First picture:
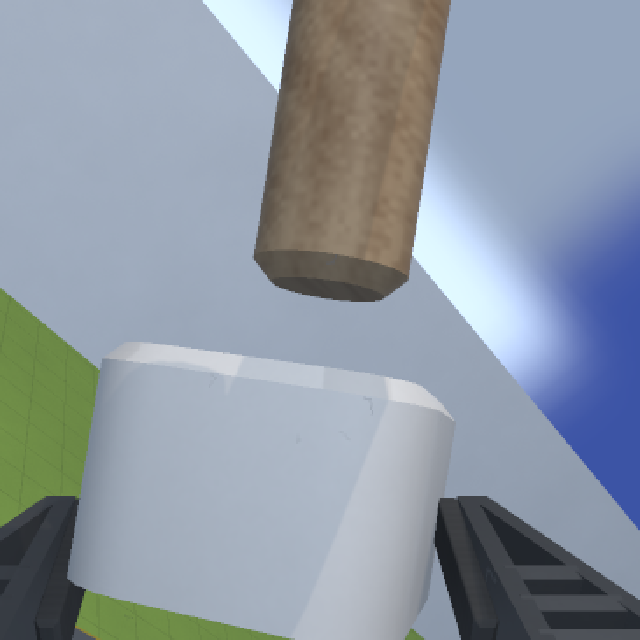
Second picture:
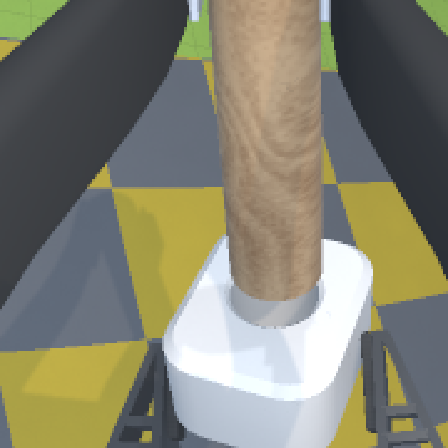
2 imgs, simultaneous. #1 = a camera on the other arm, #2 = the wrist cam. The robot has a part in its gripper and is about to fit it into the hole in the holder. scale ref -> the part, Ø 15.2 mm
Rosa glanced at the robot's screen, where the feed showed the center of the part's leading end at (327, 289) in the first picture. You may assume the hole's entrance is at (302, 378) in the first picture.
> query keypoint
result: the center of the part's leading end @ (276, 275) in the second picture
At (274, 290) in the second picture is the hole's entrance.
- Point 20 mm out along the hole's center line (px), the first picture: (332, 185)
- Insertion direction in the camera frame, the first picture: [-0.16, 0.99, 0.00]
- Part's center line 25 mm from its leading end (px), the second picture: (271, 163)
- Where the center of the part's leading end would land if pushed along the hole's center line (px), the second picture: (278, 308)
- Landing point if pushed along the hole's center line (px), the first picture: (313, 377)
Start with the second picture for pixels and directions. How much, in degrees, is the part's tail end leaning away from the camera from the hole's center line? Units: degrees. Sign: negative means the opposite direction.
0.2
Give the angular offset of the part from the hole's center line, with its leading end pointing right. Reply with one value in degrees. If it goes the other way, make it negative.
0.3
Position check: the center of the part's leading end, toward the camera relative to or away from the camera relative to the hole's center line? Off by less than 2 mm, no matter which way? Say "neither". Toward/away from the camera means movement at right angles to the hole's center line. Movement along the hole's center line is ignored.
Toward
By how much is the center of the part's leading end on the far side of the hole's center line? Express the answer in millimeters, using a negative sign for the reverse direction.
-4.4
